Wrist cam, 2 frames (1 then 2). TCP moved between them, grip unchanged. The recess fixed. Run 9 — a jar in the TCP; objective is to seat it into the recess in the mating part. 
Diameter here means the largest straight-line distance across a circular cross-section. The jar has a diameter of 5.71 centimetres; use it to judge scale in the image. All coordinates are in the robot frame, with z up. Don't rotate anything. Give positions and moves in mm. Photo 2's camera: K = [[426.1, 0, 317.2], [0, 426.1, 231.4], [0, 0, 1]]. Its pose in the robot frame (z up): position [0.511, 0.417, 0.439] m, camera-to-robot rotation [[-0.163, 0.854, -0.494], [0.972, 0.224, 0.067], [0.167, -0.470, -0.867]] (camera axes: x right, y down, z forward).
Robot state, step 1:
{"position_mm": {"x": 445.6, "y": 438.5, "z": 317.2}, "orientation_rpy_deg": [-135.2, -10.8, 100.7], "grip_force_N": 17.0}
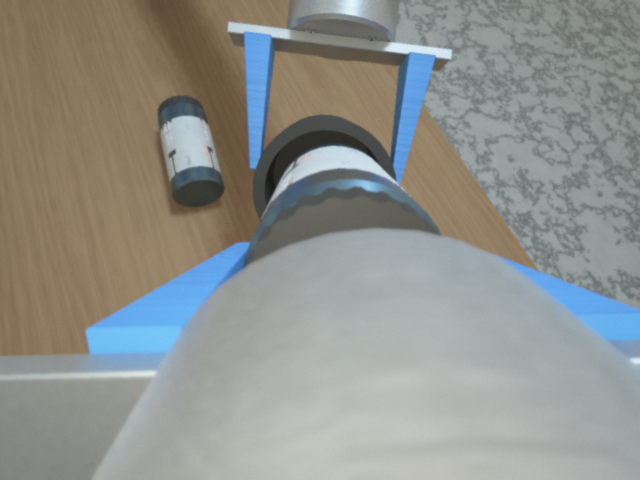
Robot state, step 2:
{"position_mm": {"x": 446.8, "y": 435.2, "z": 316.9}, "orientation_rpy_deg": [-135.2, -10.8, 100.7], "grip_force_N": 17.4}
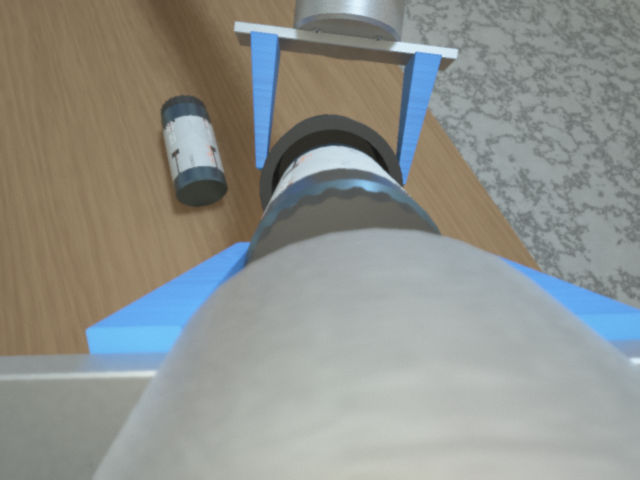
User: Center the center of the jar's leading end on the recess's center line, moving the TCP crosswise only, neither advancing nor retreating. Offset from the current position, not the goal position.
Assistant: {"x": -1.7, "y": -1.3, "z": 1.8}
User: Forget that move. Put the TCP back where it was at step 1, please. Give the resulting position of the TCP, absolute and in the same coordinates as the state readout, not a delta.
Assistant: {"x": 445.6, "y": 438.5, "z": 317.2}
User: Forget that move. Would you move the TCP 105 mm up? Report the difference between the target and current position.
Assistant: {"x": 0.0, "y": 0.0, "z": 105.0}
